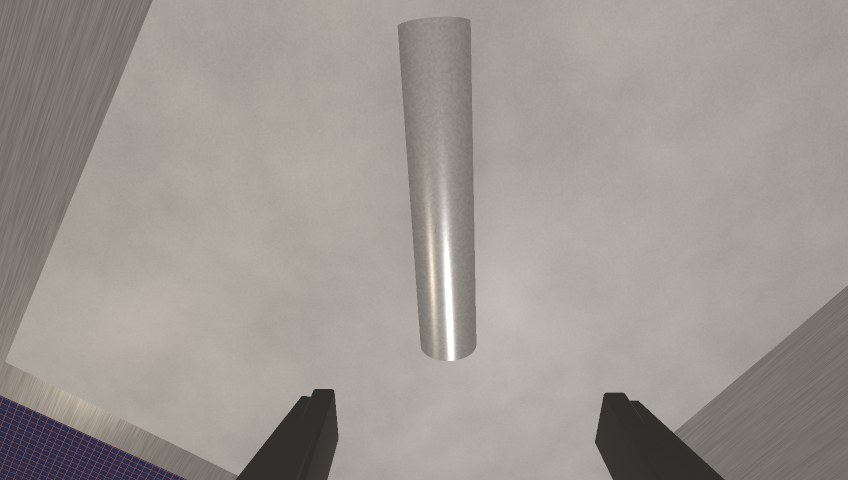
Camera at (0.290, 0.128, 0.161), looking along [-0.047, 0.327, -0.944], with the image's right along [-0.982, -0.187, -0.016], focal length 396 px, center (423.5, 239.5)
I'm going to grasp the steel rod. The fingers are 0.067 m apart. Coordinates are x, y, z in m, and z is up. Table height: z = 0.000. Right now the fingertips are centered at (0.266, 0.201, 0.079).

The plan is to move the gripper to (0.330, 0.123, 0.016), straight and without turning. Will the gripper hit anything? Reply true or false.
true

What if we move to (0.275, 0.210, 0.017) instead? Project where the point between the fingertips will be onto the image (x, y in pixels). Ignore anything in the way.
(425, 316)

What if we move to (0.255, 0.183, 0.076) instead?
(525, 354)

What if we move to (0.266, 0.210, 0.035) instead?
(451, 343)

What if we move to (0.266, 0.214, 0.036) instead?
(449, 355)

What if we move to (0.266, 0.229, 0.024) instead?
(440, 367)

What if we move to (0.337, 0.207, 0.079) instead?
(187, 389)

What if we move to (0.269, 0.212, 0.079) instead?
(444, 444)

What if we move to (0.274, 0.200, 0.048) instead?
(434, 336)
